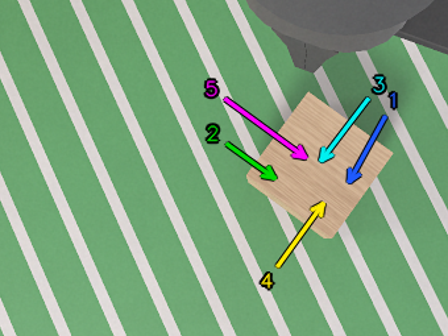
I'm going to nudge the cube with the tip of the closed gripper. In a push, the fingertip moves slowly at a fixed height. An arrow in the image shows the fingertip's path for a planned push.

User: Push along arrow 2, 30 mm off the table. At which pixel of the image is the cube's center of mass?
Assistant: [316, 168]

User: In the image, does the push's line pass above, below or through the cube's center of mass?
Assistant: Below it

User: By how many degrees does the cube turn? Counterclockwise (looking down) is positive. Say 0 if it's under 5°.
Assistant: 19
